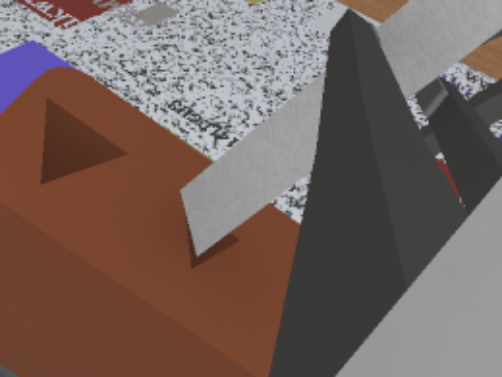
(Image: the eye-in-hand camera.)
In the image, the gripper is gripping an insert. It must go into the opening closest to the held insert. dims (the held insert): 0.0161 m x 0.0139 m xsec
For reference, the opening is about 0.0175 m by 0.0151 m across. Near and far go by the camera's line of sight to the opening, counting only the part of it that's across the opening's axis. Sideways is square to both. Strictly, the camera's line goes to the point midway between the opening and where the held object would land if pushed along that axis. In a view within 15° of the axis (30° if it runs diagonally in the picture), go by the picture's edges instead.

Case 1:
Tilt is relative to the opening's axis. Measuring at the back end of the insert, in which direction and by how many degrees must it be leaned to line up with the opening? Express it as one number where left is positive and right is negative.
+7.0°
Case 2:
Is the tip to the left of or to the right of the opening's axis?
Left
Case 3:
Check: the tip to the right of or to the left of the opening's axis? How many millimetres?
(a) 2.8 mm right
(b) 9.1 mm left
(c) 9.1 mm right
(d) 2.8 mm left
d
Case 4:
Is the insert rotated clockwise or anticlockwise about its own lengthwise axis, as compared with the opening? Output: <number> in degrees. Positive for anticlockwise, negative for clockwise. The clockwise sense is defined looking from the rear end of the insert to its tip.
12.9
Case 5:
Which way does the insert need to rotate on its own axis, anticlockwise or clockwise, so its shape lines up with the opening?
Clockwise
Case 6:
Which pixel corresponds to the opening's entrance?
(205, 235)
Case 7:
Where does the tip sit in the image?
(201, 223)
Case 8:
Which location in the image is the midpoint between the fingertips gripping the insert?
(393, 57)
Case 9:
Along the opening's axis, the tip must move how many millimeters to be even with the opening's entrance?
2.5 mm
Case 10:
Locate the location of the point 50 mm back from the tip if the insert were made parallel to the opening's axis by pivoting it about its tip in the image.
(321, 94)
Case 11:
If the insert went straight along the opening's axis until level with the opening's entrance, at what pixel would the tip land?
(195, 229)
